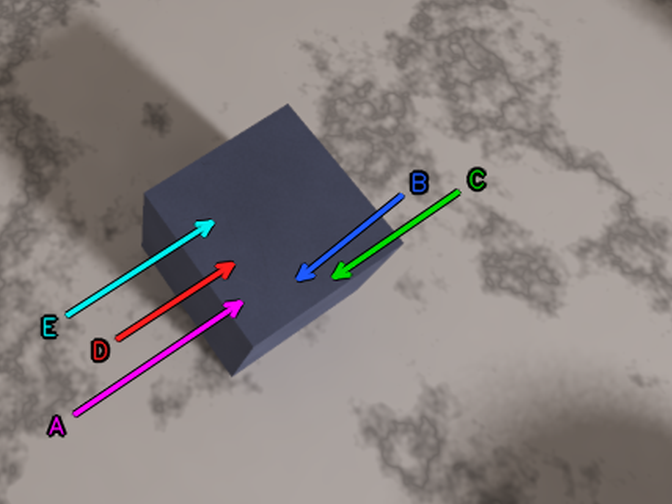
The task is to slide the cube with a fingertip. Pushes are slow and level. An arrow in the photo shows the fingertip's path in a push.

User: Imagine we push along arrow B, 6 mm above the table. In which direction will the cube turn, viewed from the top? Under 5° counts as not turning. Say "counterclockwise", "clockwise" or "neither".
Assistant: clockwise

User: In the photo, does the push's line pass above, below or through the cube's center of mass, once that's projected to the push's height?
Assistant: Below it

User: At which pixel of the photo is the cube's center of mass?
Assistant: (258, 244)

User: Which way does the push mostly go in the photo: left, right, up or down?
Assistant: left

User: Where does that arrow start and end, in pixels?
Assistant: From (401, 196) to (299, 278)
